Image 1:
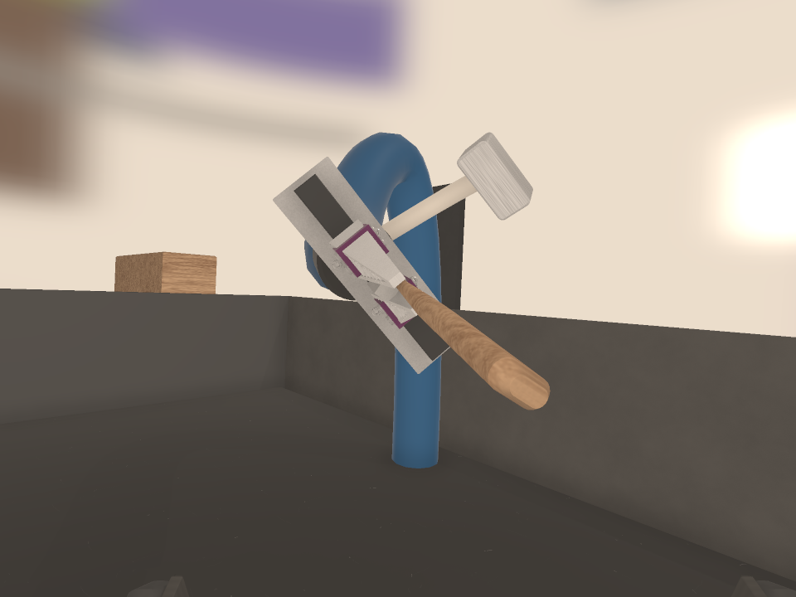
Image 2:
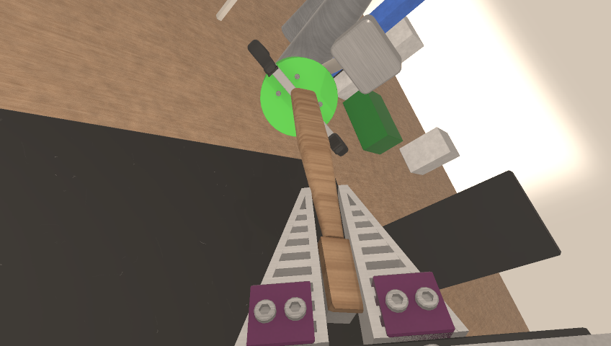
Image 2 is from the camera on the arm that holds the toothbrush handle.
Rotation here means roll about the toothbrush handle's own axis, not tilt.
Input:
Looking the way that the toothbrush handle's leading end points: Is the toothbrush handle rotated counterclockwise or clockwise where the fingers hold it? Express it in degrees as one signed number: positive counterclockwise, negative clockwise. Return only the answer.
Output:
-17
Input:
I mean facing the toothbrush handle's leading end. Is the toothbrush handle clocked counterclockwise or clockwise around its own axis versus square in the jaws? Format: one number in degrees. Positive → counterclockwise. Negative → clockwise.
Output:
17
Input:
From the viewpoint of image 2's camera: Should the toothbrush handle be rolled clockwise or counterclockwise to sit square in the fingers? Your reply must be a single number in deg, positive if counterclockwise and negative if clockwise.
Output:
17
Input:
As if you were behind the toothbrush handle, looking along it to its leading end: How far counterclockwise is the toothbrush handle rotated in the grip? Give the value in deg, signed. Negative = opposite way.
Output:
-17
